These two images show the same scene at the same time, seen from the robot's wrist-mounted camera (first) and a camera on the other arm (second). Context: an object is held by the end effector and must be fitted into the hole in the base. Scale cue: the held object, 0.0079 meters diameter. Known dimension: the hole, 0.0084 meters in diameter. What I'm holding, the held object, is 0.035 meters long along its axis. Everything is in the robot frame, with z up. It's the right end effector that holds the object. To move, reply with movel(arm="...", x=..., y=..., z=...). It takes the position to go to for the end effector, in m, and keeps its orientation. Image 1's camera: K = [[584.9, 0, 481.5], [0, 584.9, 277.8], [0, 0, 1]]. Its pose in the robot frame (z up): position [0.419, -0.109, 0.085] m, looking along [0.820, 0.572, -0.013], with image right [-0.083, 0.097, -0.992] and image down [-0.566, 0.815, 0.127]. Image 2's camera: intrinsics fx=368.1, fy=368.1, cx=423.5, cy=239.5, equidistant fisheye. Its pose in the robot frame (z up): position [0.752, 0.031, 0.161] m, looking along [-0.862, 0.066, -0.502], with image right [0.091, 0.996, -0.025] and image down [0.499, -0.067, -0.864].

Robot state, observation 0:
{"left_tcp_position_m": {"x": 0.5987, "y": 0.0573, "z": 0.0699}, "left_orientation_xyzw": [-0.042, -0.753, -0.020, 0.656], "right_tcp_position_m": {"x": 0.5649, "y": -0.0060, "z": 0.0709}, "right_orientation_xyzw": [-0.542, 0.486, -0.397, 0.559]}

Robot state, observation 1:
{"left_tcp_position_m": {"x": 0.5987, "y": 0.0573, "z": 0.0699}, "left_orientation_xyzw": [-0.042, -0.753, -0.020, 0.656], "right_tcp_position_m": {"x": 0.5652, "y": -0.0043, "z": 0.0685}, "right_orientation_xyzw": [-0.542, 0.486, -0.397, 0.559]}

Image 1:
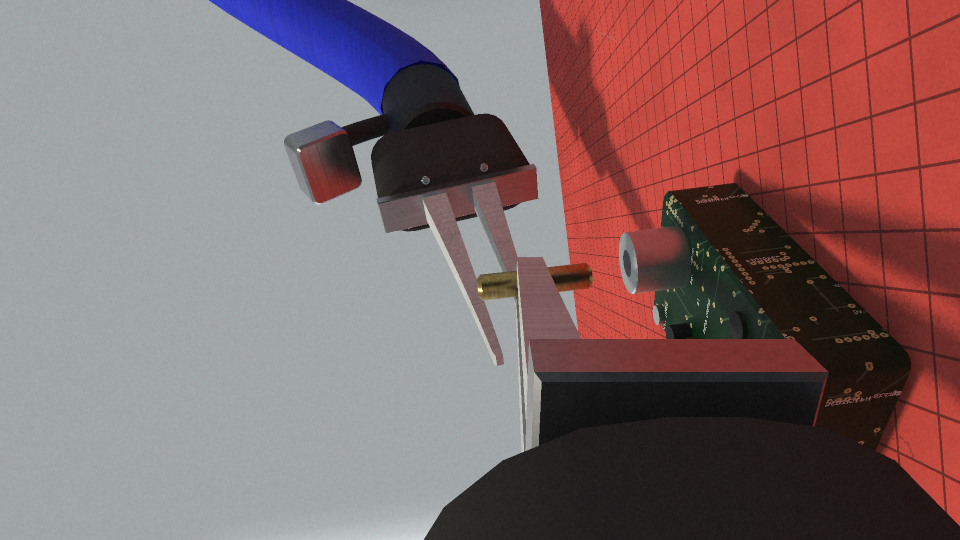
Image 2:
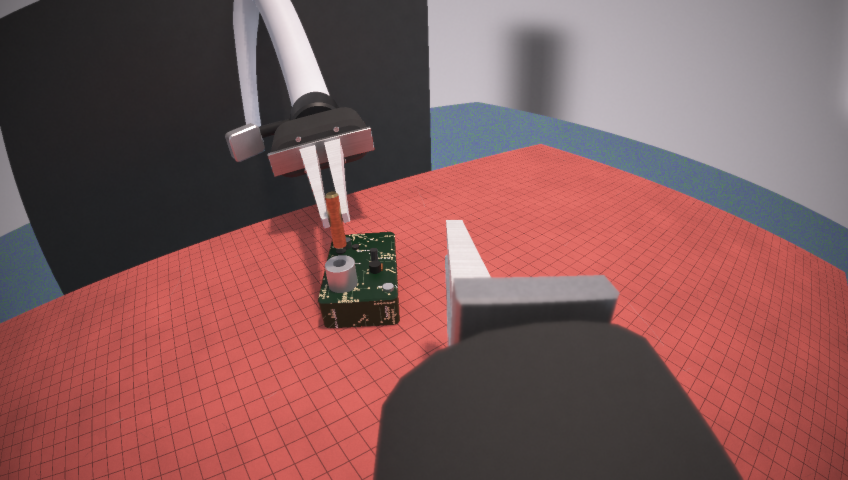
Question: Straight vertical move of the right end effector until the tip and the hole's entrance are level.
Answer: movel(arm="right", x=0.5652, y=-0.0043, z=0.0572)
